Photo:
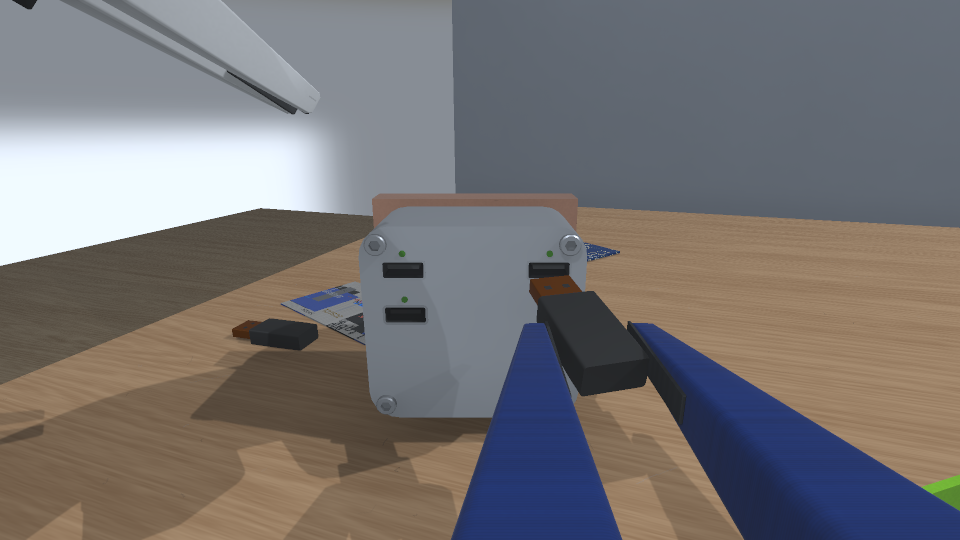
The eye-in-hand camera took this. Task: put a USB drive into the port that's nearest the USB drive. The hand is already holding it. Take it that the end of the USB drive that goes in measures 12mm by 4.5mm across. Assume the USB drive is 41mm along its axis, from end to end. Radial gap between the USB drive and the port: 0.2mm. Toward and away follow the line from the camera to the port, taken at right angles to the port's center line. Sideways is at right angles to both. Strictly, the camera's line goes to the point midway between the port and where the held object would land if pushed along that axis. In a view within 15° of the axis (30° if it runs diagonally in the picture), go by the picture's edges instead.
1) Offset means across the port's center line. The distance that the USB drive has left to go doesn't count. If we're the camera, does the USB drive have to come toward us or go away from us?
toward us

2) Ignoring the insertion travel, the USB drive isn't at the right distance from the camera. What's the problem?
It's too far from the camera.

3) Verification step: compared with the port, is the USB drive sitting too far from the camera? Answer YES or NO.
YES

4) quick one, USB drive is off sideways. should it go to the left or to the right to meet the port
to the right

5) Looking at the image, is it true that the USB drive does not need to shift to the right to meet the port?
No

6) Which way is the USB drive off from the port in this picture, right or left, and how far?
Left, 1.4 mm

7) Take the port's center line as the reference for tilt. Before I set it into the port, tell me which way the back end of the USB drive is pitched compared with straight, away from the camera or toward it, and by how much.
Away from the camera by 16°

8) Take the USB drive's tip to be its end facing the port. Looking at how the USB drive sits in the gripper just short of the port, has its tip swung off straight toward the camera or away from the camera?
Its tip has swung 16° toward the camera.

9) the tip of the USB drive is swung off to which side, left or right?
left
